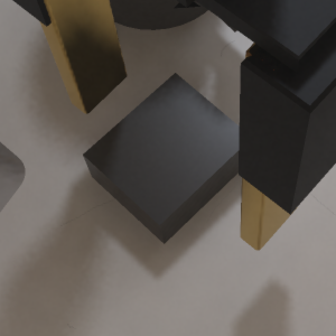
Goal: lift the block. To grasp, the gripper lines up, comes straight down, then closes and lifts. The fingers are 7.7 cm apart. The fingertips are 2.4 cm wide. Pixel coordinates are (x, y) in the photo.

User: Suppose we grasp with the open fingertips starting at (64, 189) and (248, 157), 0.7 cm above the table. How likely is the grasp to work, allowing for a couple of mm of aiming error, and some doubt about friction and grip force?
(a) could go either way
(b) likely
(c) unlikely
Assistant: a
